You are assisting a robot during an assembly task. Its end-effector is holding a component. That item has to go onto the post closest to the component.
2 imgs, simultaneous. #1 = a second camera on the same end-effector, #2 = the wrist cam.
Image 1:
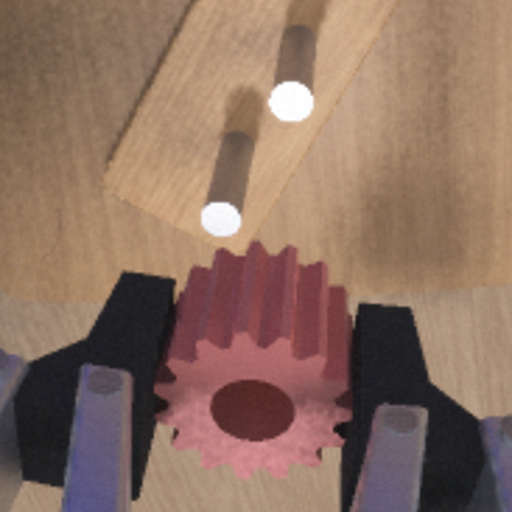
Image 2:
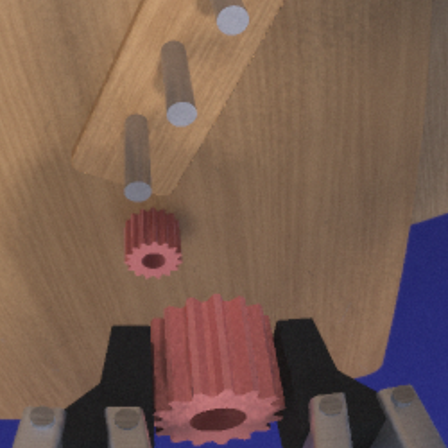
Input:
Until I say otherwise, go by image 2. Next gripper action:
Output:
It's lined up and straight, so guide it straight on.
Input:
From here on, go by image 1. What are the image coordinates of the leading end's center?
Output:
(263, 314)
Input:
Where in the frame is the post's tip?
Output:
(291, 102)
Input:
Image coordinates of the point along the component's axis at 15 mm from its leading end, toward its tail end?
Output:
(256, 373)
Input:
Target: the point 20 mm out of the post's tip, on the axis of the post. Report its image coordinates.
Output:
(286, 137)
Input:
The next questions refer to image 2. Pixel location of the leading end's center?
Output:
(208, 329)
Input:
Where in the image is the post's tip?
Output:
(181, 114)
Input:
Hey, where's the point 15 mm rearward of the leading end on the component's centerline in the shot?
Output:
(214, 385)
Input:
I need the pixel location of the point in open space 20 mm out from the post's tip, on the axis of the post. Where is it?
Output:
(186, 151)
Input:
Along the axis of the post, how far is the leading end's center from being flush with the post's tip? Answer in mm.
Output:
86 mm
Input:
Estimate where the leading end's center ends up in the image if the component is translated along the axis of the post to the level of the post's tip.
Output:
(182, 114)
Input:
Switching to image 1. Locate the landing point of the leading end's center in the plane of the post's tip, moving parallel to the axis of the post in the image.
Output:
(291, 101)
